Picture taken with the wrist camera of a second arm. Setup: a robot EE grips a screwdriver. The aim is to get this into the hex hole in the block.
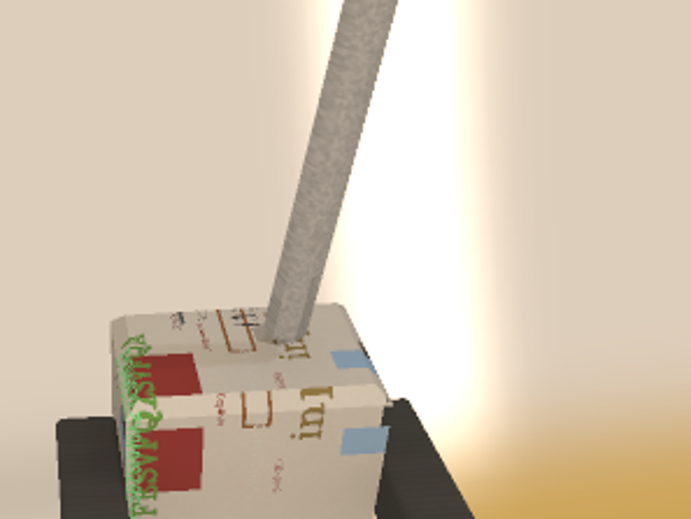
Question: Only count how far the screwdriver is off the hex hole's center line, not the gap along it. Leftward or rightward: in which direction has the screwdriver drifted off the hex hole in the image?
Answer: Rightward
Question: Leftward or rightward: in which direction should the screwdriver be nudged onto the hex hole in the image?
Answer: Leftward
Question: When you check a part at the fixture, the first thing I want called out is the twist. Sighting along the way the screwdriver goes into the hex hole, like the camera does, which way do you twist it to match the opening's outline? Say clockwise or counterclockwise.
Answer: clockwise
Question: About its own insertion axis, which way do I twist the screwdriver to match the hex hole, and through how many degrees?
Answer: Clockwise, through 15.2 degrees.
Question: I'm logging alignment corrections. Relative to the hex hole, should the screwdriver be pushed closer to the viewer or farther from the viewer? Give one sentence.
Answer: It should be pushed farther from the viewer.
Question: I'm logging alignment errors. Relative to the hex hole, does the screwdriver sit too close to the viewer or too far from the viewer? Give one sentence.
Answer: It sits too close to the viewer.
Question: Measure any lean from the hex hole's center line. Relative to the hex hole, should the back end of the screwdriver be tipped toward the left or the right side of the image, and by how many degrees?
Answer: Toward the left side, 7.8 degrees
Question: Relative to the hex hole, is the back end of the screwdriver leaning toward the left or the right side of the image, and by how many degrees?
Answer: Toward the right side, 7.8 degrees
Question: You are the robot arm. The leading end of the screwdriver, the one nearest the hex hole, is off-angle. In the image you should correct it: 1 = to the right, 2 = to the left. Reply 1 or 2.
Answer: 1
